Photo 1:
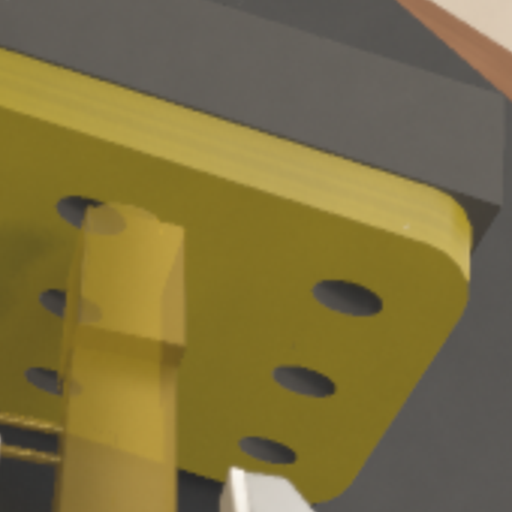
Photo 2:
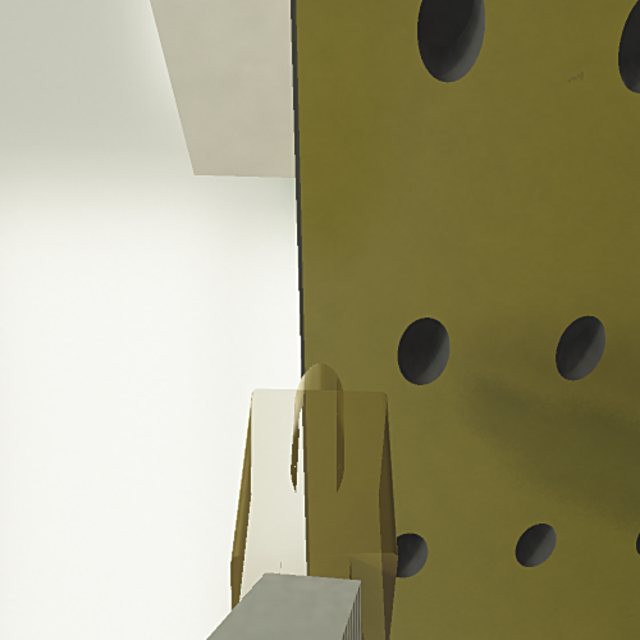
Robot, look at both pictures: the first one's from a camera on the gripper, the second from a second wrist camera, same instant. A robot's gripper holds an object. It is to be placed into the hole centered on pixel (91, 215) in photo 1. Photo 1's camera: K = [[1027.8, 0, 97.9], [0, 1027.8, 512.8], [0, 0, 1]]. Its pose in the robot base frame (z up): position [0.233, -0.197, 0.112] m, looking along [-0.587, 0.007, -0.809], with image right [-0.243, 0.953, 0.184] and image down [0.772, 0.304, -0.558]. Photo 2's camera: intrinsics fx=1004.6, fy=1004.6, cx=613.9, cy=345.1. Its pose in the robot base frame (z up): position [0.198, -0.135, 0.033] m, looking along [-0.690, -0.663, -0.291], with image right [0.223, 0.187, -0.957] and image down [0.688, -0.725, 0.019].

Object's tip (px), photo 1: [126, 219]
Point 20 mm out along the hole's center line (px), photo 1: [51, 312]
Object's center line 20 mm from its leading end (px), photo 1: [121, 334]
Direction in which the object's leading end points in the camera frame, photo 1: [0.05, -0.80, 0.60]
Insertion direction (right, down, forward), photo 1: [0.24, -0.77, 0.59]
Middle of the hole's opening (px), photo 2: [423, 352]
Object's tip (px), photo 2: [319, 401]
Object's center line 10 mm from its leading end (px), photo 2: [317, 472]
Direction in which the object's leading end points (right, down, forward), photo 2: [-0.22, -0.53, 0.82]
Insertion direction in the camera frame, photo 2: [-0.22, -0.69, 0.69]
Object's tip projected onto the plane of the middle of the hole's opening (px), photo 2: [317, 313]
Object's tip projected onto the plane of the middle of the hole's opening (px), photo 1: [148, 162]
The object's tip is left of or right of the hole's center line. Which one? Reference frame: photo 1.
Right
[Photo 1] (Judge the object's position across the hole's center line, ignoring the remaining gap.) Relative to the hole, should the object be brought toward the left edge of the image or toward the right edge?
It should be brought toward the left edge.
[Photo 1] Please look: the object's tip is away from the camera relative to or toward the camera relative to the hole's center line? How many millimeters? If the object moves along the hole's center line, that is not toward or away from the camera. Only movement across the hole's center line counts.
Toward, 11 mm
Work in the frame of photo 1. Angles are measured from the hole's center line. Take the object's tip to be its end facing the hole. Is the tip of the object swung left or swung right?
It's swung left.
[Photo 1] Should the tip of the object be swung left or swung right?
It should be swung right.
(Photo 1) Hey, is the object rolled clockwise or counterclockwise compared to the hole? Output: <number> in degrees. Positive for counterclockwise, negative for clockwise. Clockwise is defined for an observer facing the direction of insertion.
-2.5
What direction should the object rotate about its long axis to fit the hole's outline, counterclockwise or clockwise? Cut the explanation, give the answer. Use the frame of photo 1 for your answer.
Counterclockwise
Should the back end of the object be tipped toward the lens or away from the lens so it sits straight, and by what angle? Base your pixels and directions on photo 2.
Away from the lens, 11.4°
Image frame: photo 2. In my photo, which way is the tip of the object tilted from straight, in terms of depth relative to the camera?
Away from the camera
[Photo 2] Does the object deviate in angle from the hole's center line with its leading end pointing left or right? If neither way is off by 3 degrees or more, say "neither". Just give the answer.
neither
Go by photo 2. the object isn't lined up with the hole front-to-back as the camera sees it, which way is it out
forward, toward the camera
